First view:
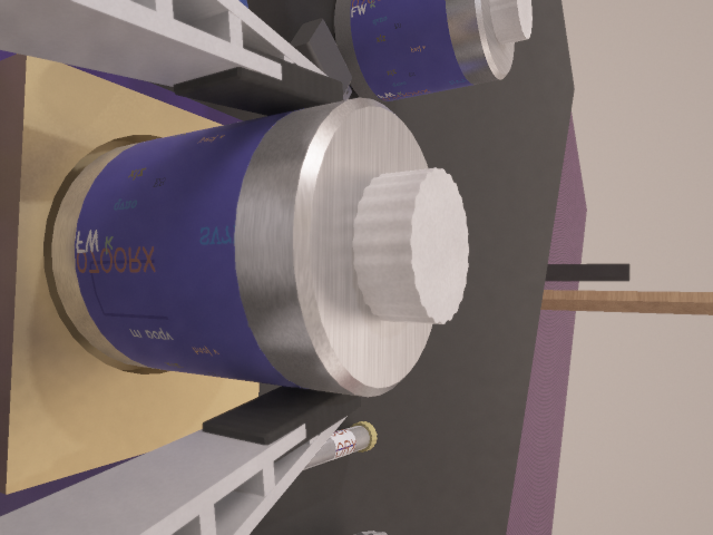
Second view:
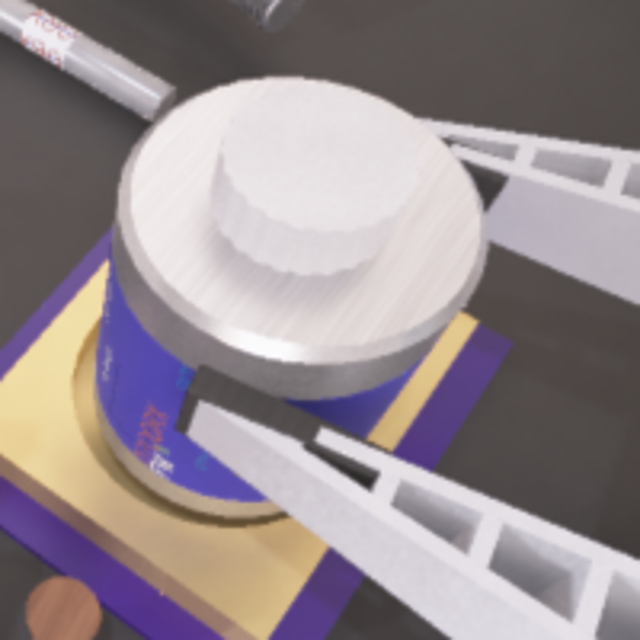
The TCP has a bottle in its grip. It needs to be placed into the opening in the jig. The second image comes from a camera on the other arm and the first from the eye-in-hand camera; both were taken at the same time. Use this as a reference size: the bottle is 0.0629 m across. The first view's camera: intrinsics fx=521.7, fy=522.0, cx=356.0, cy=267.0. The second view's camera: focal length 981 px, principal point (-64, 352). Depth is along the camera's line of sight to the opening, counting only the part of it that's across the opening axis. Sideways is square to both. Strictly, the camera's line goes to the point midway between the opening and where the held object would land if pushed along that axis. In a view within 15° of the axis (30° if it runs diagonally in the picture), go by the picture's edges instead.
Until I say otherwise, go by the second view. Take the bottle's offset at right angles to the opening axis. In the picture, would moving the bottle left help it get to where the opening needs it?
Yes
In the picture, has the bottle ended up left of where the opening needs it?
No
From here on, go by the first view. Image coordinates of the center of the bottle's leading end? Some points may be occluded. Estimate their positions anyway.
(158, 255)
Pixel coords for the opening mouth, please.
(164, 254)
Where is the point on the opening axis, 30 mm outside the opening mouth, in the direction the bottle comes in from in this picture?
(240, 252)
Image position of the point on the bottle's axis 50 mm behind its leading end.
(297, 251)
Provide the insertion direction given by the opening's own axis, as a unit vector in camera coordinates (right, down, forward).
[-0.86, 0.01, 0.51]
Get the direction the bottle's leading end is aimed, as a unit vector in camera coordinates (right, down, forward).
[-0.86, 0.01, 0.51]
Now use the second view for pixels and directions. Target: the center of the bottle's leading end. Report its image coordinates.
(223, 396)
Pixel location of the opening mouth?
(214, 392)
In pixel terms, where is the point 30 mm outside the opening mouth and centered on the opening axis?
(239, 328)
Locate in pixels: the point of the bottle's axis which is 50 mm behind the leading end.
(269, 280)
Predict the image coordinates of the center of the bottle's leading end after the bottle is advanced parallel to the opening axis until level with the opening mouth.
(223, 396)
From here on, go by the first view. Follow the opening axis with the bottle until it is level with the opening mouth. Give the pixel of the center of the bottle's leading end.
(157, 255)
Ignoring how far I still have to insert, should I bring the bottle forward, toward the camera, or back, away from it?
I should bring it back.
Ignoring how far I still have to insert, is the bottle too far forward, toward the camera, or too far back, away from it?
It's too far forward.
